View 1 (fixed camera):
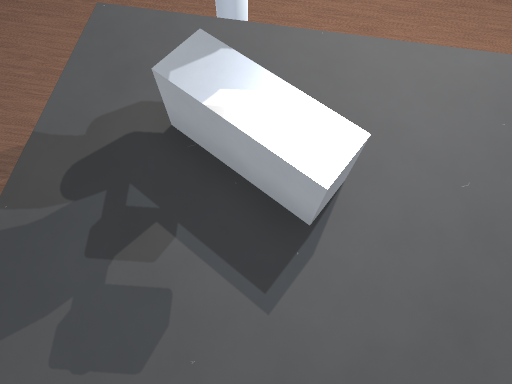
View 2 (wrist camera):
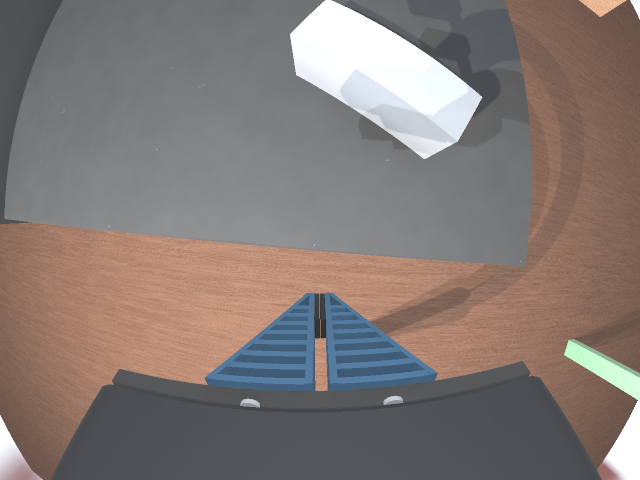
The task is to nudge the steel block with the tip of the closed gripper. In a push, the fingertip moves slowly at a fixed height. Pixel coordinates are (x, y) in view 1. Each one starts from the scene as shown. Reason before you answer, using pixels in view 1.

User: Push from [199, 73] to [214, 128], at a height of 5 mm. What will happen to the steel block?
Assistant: Center of mass: [255, 128]
Looking along the push, its line passes 33 mm right of the center of mass.
Pushing on the right turns it counterclockwise.
Answer: It slides, and turns counterclockwise by about 10° (seen from above).

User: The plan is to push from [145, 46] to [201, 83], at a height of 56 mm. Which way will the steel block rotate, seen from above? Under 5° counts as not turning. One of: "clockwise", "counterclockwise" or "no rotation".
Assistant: Center of mass: [255, 128]
Looking along the push, its line passes 1 mm right of the center of mass.
That leaves almost no lever to turn it.
Answer: no rotation

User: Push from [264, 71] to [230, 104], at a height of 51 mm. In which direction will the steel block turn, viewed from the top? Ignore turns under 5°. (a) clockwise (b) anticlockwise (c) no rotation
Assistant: Center of mass: [255, 128]
Looking along the push, its line passes 29 mm right of the center of mass.
Pushing on the right turns it counterclockwise.
Answer: b
